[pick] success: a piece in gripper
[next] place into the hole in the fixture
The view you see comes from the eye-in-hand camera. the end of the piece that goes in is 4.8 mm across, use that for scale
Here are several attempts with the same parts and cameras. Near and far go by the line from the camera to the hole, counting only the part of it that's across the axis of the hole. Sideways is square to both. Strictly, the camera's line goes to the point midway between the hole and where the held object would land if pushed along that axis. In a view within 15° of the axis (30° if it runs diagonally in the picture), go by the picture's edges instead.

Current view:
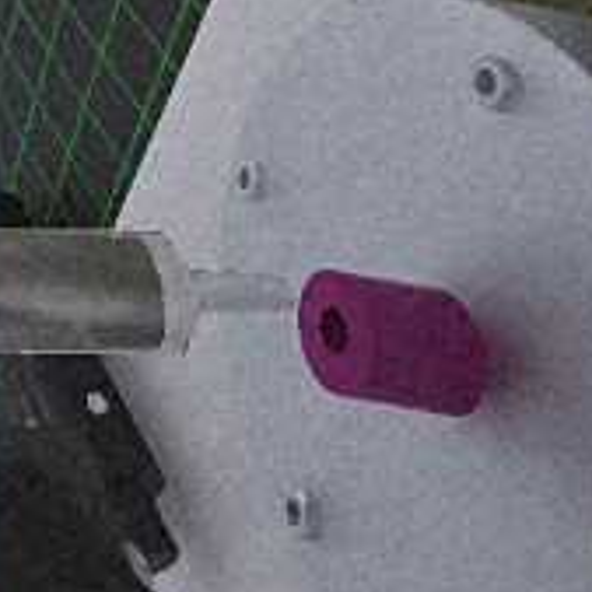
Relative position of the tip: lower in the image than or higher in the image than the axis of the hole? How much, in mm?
higher, 3.2 mm
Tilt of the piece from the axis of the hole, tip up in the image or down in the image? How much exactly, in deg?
up, 9 degrees

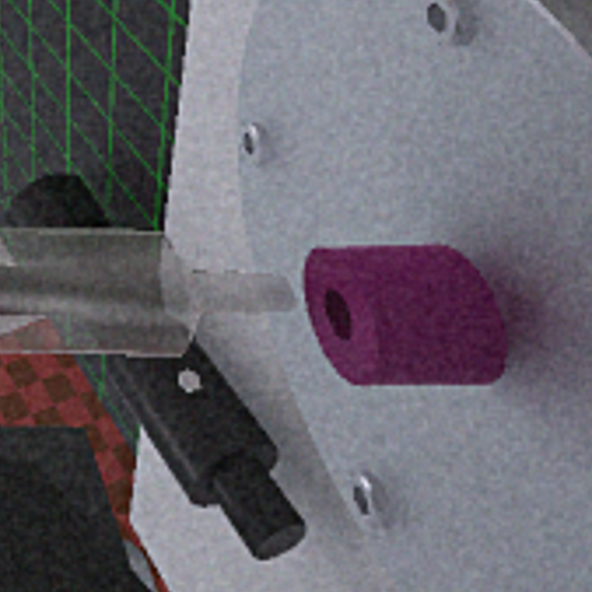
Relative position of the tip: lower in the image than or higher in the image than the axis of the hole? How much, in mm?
higher, 2.3 mm
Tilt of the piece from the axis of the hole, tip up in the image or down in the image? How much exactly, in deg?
down, 2 degrees

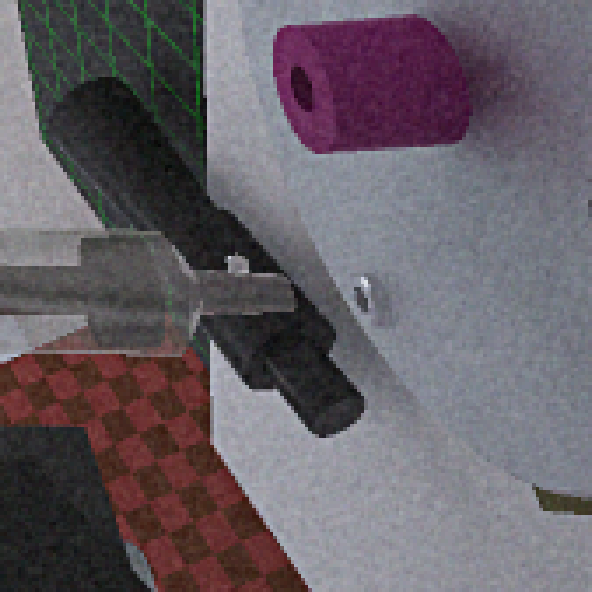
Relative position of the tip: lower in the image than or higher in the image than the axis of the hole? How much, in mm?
lower, 20.9 mm
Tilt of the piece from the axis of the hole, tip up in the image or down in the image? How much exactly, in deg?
down, 4 degrees

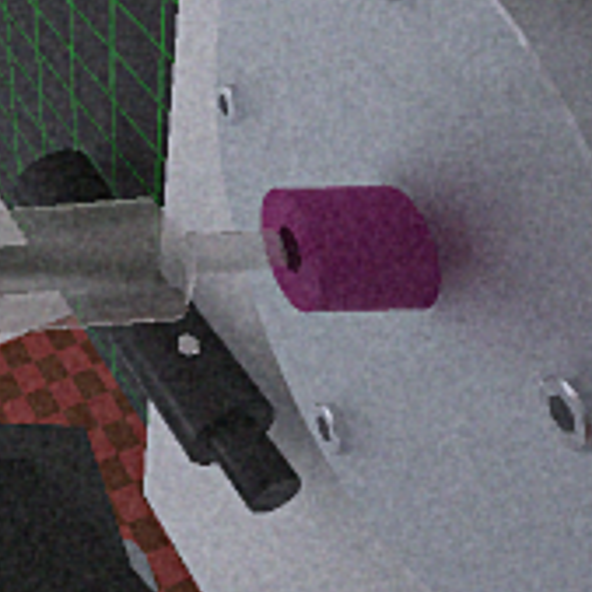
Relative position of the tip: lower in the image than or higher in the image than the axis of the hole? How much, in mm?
higher, 0.2 mm
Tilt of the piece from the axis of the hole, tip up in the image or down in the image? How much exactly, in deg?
up, 3 degrees

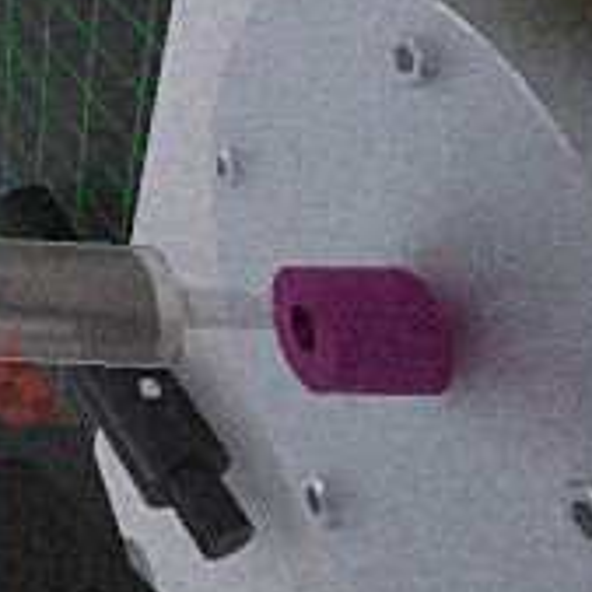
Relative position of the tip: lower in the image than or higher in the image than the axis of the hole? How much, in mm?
higher, 1.7 mm
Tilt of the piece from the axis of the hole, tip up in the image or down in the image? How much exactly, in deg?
down, 2 degrees

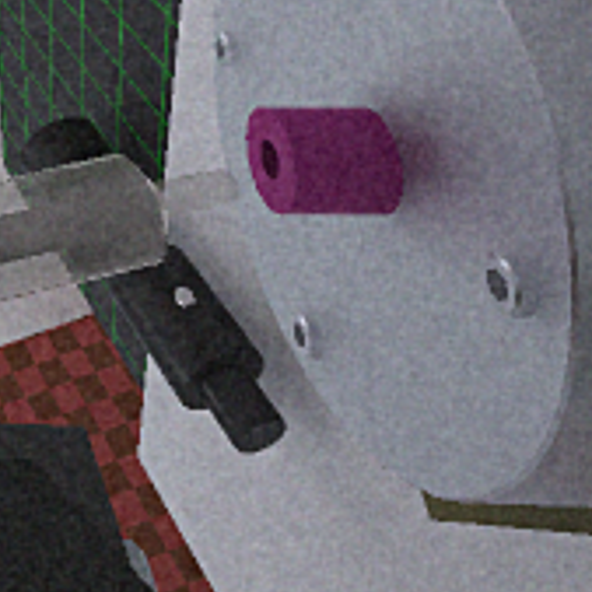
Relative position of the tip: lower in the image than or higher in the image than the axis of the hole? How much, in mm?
lower, 3.1 mm
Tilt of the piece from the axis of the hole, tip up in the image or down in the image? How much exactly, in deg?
up, 12 degrees

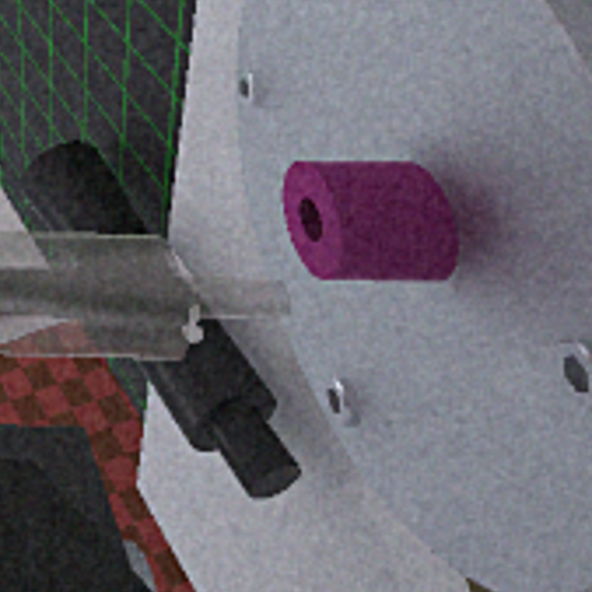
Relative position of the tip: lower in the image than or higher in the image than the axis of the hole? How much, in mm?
lower, 8.7 mm
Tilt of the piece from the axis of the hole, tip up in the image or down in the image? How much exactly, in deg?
0 degrees

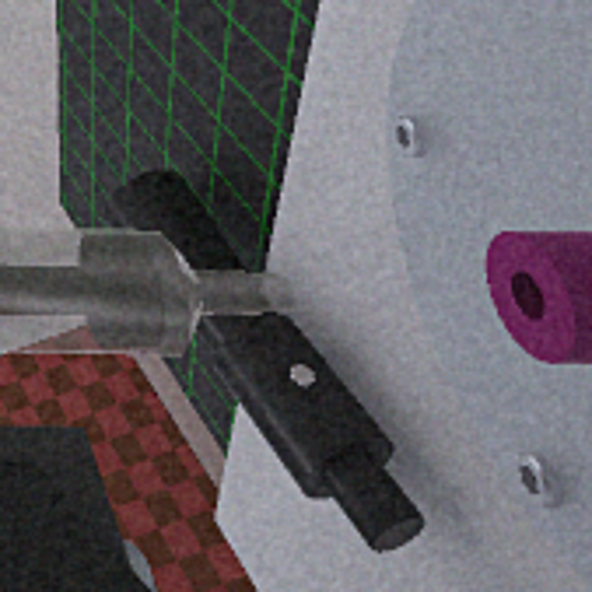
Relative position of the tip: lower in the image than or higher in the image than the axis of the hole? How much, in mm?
0.0 mm
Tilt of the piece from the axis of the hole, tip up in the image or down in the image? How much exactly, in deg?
0 degrees
